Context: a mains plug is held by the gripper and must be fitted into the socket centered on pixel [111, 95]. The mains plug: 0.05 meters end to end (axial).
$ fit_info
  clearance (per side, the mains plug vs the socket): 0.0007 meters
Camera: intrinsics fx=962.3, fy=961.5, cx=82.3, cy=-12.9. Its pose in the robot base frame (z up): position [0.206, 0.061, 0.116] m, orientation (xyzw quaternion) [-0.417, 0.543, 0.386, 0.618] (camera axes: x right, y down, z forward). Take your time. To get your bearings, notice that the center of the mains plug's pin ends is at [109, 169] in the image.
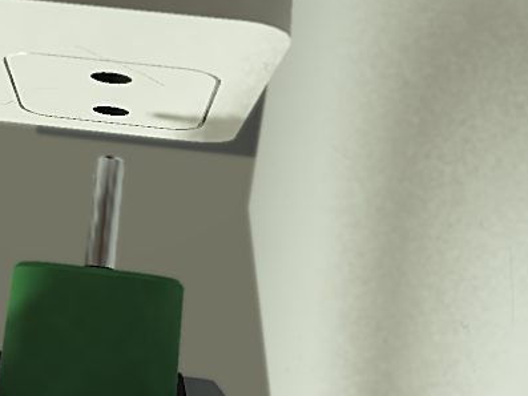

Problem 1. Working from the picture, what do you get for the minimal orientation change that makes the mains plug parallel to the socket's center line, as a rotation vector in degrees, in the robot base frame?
[0, 0, 0]
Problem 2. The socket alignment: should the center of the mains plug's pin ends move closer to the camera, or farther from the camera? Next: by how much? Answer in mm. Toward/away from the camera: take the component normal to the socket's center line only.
18.5 mm closer
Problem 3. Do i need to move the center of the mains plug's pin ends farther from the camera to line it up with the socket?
No
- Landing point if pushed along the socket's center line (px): [114, 124]
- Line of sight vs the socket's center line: 76°
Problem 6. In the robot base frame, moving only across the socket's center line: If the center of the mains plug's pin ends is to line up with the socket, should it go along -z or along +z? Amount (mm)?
0.5 mm +z
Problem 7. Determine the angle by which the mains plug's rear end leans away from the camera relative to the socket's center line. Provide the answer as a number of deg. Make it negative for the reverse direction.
0
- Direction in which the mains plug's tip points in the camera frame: [0.11, -0.93, 0.35]
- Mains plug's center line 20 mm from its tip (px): [95, 299]
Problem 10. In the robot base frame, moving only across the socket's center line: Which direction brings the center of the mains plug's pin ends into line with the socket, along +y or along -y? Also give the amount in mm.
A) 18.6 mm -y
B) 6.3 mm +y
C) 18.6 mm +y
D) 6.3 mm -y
A
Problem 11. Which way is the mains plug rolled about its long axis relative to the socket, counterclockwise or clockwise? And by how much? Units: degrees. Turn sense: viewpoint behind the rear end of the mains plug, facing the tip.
1° clockwise
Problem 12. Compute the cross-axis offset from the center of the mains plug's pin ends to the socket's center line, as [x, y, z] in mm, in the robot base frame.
[0.0, -18.6, 0.5]
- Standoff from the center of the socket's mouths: 7.3 mm
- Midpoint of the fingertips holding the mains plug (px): [87, 379]
